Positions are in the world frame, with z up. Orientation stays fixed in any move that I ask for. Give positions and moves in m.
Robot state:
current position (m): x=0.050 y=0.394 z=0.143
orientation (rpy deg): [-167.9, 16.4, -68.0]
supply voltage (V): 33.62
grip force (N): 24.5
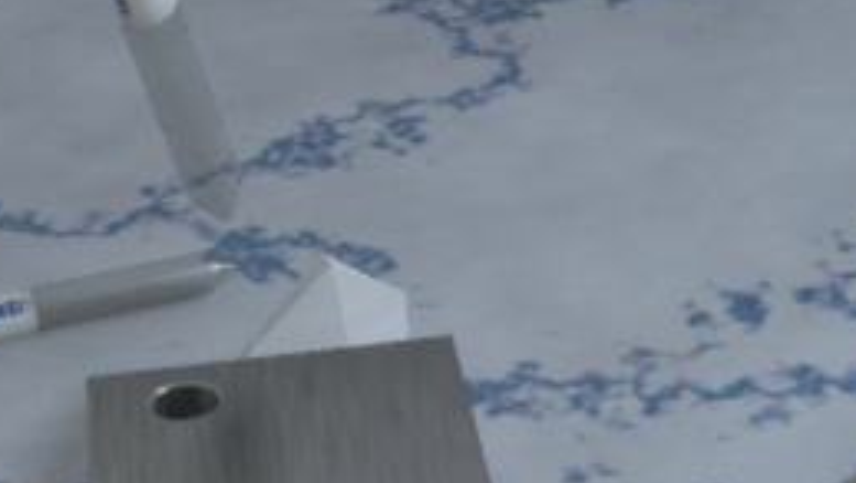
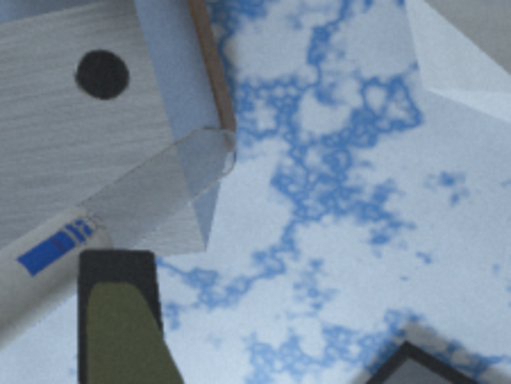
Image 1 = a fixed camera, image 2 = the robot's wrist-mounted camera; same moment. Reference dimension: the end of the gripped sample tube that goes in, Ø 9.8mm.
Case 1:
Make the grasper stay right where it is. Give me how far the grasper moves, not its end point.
x=0.000 y=0.000 z=0.000

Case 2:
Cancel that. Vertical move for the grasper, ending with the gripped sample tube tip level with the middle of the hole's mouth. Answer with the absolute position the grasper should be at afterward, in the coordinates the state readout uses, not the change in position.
x=0.050 y=0.394 z=0.125
